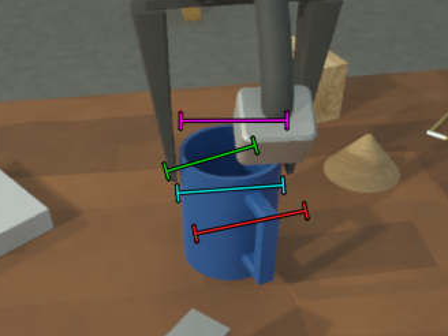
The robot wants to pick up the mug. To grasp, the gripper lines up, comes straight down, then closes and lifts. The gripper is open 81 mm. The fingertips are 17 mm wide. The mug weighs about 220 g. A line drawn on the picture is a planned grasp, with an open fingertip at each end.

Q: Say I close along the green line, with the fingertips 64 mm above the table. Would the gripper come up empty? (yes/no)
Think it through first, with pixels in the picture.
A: Open fingertips: [166, 171] and [255, 145]
Way in: clear.
The fingers overlap it by 32 mm from their tips.
They meet a corner or a slope.
That's too steep for friction to hold.
Answer: yes
